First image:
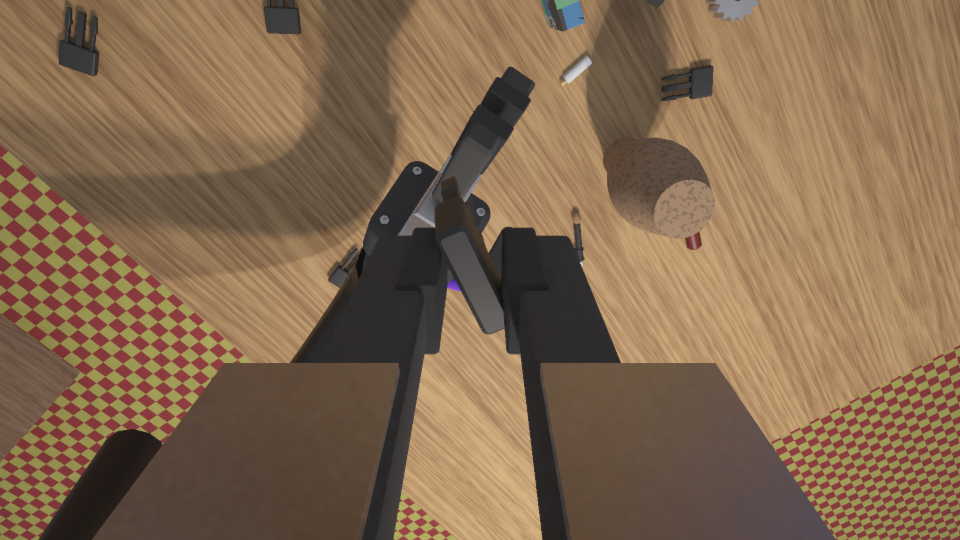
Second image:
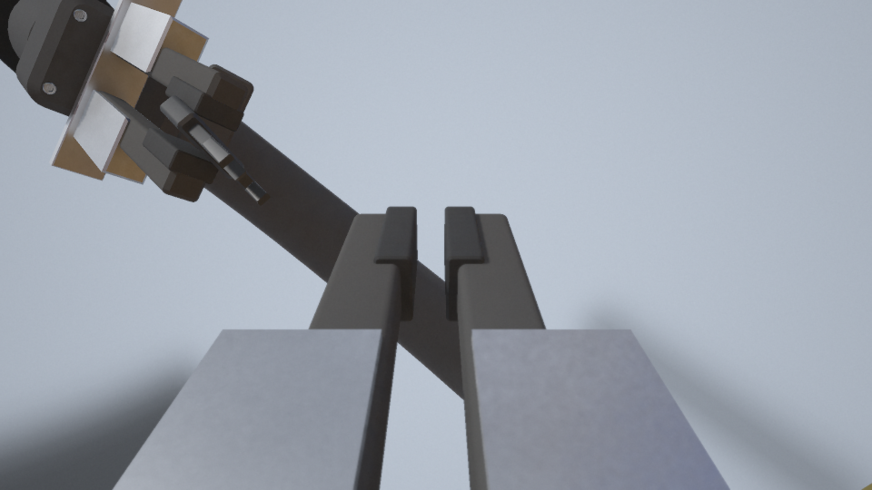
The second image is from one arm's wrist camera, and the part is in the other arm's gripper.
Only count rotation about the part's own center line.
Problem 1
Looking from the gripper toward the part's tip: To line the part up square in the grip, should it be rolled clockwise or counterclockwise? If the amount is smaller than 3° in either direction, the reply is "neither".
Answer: Clockwise
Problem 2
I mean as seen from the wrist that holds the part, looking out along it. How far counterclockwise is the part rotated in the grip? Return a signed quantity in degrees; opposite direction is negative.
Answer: 23.4
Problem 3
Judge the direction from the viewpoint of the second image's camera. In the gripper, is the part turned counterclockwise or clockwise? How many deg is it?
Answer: 23.4° clockwise
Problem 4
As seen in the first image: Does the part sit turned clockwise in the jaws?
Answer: No
